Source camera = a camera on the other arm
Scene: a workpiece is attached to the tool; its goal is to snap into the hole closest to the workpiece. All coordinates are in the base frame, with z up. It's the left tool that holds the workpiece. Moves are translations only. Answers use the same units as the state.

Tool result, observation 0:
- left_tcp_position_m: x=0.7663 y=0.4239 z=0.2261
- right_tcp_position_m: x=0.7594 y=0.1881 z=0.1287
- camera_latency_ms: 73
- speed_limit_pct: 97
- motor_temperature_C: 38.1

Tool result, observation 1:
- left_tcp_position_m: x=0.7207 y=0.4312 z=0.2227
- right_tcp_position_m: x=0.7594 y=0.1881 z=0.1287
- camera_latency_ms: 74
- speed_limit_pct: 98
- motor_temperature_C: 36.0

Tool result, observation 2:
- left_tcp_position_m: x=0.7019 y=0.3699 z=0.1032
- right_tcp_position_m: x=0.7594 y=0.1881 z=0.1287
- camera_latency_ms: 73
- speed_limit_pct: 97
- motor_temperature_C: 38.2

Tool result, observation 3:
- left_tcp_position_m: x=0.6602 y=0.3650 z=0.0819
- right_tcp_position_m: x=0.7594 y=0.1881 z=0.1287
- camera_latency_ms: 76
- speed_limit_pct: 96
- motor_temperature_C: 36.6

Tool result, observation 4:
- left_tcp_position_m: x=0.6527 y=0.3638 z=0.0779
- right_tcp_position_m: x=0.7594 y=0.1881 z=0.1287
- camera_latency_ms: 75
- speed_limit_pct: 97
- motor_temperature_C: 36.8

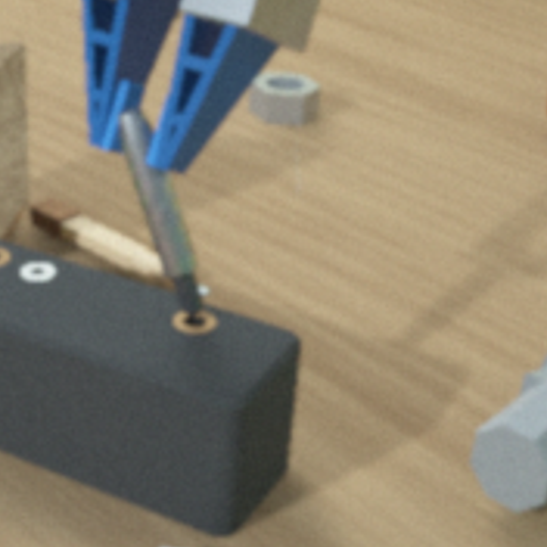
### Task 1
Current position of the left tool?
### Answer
x=0.6527 y=0.3638 z=0.0779
